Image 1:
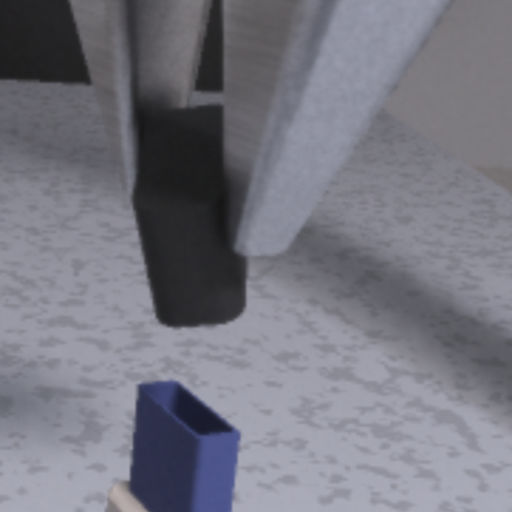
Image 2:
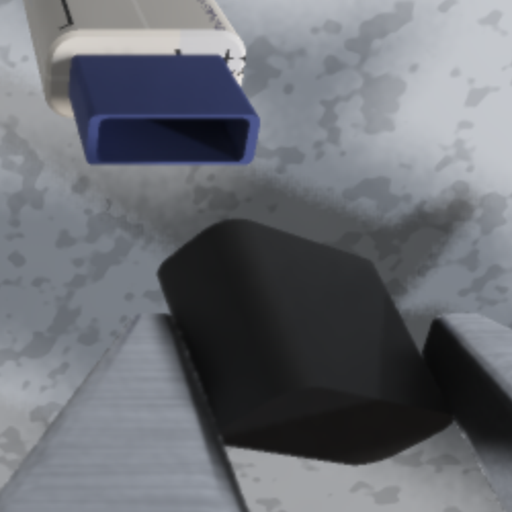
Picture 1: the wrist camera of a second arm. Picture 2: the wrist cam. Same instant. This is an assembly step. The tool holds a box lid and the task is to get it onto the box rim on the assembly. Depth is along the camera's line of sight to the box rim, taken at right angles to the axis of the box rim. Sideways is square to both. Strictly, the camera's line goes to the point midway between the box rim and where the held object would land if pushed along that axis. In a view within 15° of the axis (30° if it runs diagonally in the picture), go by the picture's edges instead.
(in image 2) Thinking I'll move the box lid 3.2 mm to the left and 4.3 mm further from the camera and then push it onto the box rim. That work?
Not yet. That move goes the wrong way. Swing the box lid's rear end 22° nearer to the camera, pivoting on its leading end. Roll it 32° anticlockwise, as seen from its rear end. Shift the box lid 3.2 mm to the left and 4.3 mm nearer to the camera. Then push it straight on.

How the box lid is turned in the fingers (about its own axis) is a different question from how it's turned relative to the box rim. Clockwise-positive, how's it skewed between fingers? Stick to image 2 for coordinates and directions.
+34°

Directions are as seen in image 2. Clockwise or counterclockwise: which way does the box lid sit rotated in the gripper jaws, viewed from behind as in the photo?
Clockwise
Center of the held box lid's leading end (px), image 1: (204, 270)
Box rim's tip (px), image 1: (187, 408)
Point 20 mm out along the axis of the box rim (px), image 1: (202, 258)
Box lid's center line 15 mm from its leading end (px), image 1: (185, 160)
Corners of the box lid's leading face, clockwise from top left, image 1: (169, 223), (250, 215), (245, 324), (153, 331)
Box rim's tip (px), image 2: (172, 140)
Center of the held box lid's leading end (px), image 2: (267, 268)
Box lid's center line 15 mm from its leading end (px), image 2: (333, 419)
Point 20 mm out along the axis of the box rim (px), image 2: (218, 247)
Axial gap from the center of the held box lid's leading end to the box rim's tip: 20.1 mm
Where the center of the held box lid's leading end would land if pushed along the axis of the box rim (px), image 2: (213, 158)
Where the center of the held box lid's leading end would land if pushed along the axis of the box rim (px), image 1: (188, 424)

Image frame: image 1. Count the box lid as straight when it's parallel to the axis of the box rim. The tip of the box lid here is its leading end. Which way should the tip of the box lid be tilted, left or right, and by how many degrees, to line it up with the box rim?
Left, 13 degrees

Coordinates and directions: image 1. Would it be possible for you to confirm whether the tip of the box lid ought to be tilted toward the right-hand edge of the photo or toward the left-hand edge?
It ought to be tilted toward the left-hand edge.
